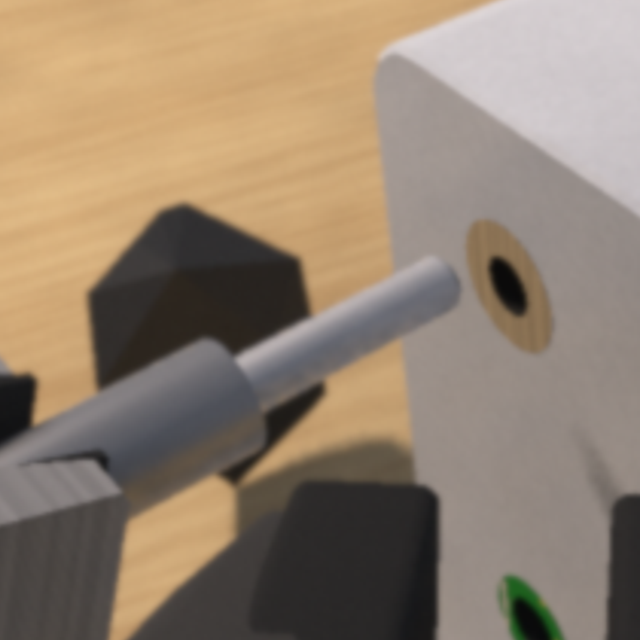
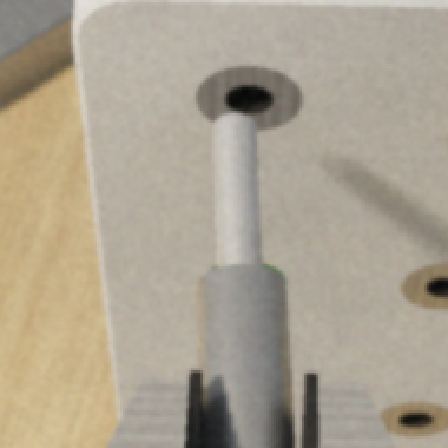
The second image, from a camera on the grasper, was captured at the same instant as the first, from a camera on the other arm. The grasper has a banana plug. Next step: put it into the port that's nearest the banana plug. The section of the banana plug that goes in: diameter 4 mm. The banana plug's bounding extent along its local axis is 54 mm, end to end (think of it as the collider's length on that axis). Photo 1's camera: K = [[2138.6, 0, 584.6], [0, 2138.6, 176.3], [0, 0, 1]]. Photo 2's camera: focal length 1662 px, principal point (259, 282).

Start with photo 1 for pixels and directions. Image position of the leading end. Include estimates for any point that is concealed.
(448, 279)

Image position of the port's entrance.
(508, 286)

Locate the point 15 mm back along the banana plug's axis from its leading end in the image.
(268, 374)

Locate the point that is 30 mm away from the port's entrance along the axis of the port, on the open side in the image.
(126, 473)

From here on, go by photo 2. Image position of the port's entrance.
(249, 99)

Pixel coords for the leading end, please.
(234, 121)

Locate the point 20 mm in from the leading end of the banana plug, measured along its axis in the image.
(241, 307)

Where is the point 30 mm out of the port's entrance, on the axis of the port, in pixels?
(242, 378)

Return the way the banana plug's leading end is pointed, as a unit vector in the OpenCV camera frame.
[-0.04, -0.86, 0.52]

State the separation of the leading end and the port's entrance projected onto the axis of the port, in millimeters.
4.0

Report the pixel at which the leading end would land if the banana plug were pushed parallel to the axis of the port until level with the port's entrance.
(235, 87)

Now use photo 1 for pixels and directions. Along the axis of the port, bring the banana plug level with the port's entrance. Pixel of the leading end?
(495, 256)

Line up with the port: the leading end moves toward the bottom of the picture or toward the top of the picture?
down

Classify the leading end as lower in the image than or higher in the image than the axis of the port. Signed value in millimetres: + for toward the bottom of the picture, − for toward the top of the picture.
-2.3

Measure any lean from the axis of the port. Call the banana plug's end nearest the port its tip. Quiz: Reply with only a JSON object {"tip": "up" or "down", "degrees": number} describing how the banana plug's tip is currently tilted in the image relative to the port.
{"tip": "up", "degrees": 2.1}

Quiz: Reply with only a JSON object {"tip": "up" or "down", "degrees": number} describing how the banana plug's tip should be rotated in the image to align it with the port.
{"tip": "down", "degrees": 2.1}

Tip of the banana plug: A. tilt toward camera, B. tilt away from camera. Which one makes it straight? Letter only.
A

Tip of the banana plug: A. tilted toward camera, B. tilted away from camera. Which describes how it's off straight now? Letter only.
B

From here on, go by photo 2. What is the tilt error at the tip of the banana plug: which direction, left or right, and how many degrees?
Left, 3.3°

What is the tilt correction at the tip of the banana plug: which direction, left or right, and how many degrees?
Right, 3.3°
